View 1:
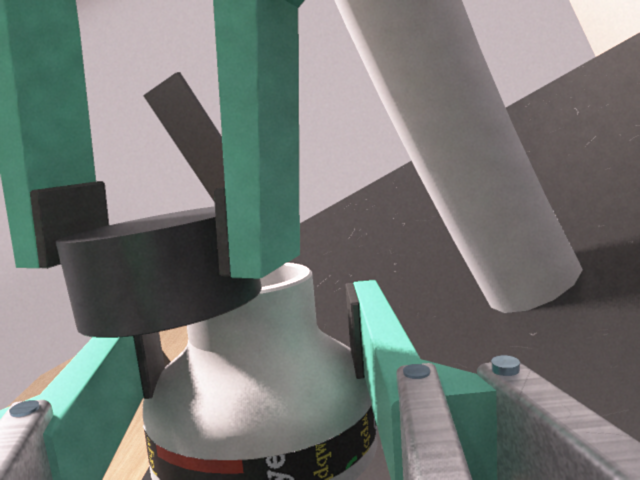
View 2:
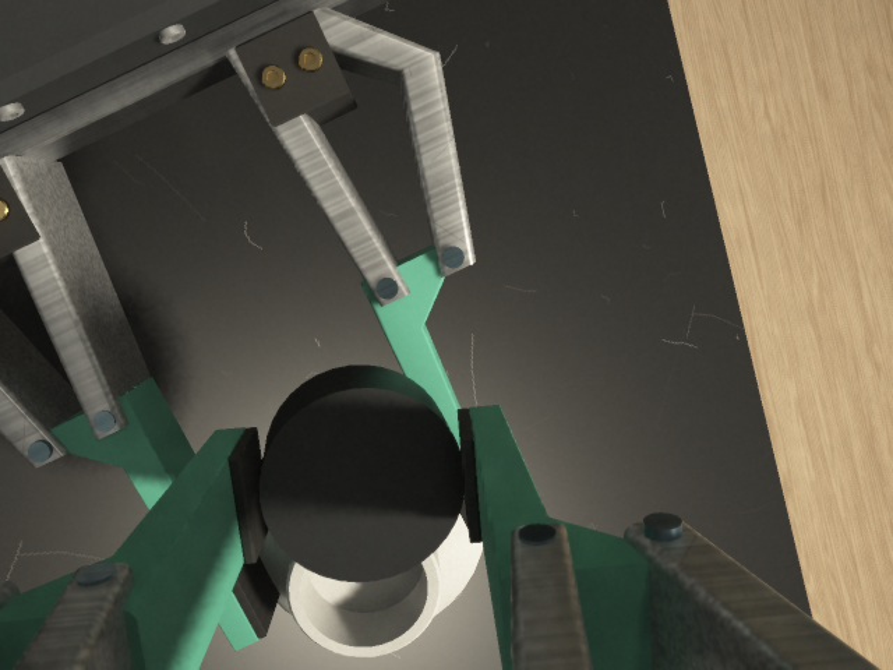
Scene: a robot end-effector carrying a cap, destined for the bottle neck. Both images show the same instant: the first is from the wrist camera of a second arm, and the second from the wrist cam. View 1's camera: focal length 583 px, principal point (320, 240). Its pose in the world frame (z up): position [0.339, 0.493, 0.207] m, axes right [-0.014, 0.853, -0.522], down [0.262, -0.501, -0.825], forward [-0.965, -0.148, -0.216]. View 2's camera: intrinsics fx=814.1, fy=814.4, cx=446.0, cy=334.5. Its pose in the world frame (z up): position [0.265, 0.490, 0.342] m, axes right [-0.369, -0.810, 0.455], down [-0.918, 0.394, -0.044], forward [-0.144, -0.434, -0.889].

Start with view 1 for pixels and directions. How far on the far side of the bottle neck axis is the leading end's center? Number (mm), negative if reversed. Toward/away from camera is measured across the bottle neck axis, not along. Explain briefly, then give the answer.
View 1: leading end at (172, 306), bottle neck at (247, 276)
View 2: leading end at (358, 454), bottle neck at (364, 590)
Let g be the gap along the axis, d the offset away from view 1's camera, and s the offset to the right in view 1
s ≈ -17.6 mm
In view 1 it looks -4.4 mm out along the axis: 0.98 g + 0.22 d + 0.01 s = -4.4
In view 2 it looks -2.1 mm across the axis (right is positive): 0.61 d - 0.79 s = -2.1
Solving: g = 1.6 mm, d = -26.2 mm
=> -26.2

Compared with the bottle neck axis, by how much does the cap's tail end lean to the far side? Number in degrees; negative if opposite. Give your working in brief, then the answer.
If it were straight, the cap would be seen about 75° from end-on
It's seen about 78° from end-on
Its tail end leans 78 - 75 = 3° to the far side, so its leading end points to the near side
=> 3

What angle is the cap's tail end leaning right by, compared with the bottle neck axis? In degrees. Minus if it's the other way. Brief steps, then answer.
Leading end at (172, 306)
10 mm back along its center line: (162, 259)
If it were straight, that would be at (166, 259)
The difference has a component of 3.9 px left
At about 5.01 px/mm, that's 3.9 / 5.01 = 0.8 mm
Its tail end leans asin(0.8 / 10) = 5° that way, so its leading end points right
=> -5

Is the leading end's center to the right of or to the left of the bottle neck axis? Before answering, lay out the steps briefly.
Leading end at (172, 306), bottle neck at (247, 276)
Gap along the axis ≈ 1.7 mm
Pushed straight on, it lands at (173, 314)
Its miss has a component of 76.7 px left
Scale that way ≈ 4.35 px/mm
Offset = 76.7 / 4.35 = 17.6 mm
=> Left
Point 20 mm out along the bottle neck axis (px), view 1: (239, 199)
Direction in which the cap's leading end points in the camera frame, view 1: [0.17, 0.97, 0.15]
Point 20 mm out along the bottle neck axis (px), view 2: (362, 645)
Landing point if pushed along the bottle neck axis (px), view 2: (359, 451)
